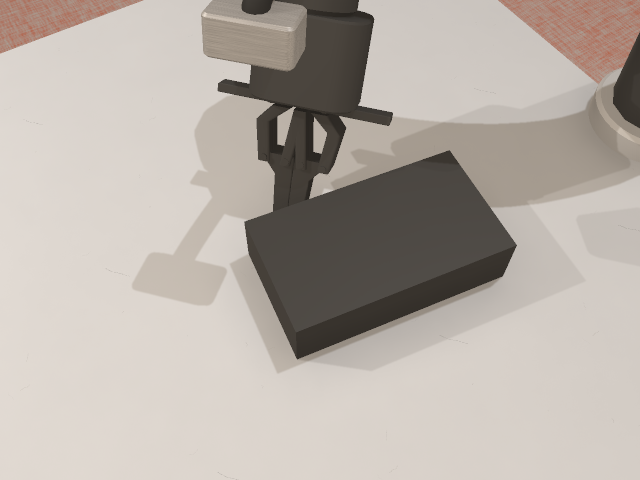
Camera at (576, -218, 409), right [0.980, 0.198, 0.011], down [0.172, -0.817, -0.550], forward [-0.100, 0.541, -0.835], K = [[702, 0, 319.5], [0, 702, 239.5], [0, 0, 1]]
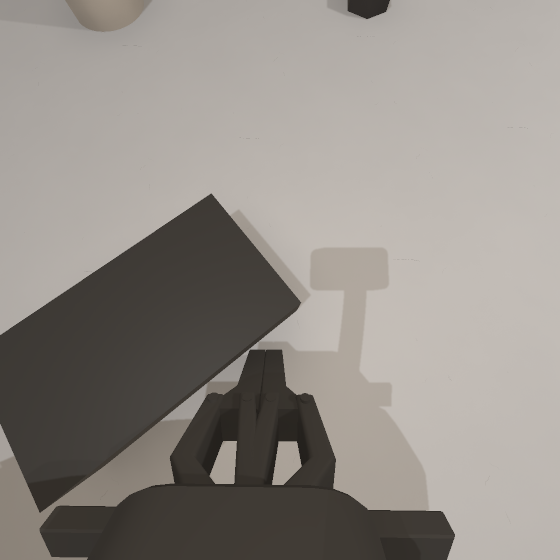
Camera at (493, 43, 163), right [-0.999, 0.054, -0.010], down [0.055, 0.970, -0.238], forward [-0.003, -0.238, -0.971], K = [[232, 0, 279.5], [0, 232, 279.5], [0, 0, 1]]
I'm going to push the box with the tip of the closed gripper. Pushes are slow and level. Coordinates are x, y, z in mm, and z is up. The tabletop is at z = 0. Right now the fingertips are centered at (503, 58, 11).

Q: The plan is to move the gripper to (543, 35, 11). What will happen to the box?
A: It slides, and turns counterclockwise by about 15° (seen from above).

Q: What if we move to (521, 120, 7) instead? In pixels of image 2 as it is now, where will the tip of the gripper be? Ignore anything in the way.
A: (239, 477)

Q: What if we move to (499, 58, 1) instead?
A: (273, 360)

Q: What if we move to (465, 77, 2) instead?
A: (328, 388)
